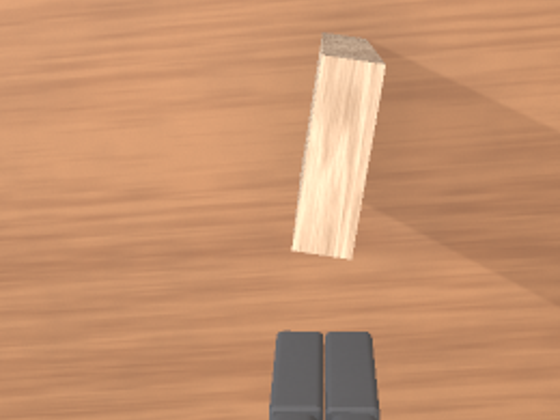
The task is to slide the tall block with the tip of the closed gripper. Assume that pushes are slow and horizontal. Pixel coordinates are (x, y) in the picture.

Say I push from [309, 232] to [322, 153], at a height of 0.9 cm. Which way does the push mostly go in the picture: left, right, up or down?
up

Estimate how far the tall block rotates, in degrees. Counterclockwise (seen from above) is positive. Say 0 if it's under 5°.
0
